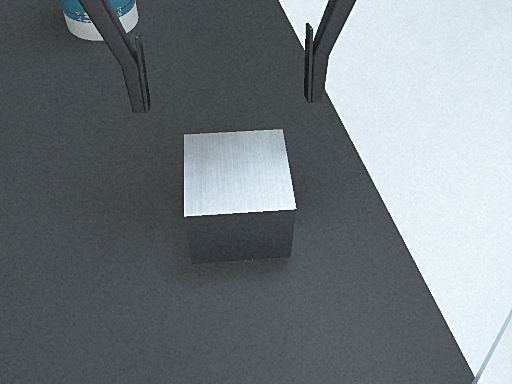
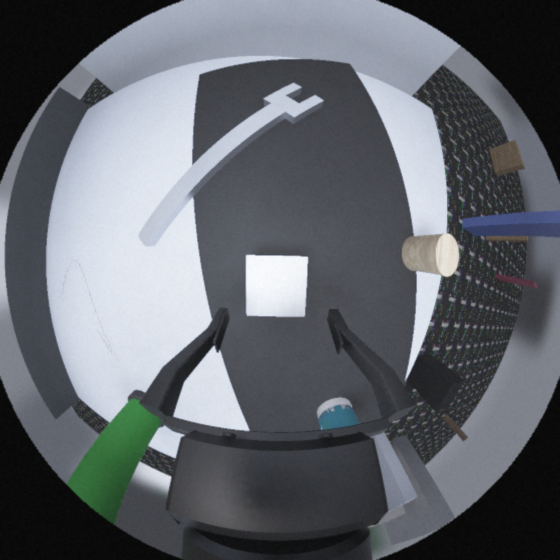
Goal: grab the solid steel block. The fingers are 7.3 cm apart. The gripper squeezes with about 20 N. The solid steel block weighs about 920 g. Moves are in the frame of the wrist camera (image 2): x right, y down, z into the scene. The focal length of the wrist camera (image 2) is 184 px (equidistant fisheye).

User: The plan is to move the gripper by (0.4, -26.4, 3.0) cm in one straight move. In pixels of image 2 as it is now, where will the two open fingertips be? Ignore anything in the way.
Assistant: (255, 100) and (309, 101)

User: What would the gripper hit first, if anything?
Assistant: The wrench

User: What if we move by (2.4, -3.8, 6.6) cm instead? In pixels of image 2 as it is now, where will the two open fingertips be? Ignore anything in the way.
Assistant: (267, 267) and (333, 268)

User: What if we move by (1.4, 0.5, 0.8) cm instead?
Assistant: (249, 318) and (341, 318)
